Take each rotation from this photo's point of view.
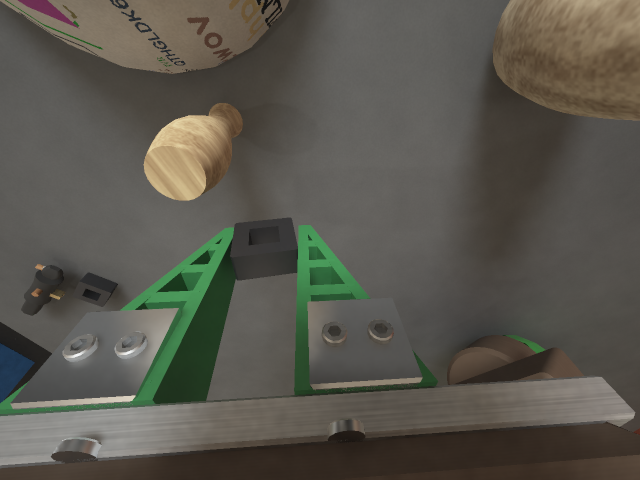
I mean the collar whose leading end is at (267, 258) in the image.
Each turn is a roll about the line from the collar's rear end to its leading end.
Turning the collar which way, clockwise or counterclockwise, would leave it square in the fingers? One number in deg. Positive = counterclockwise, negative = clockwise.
-8
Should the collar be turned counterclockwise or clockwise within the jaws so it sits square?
Clockwise
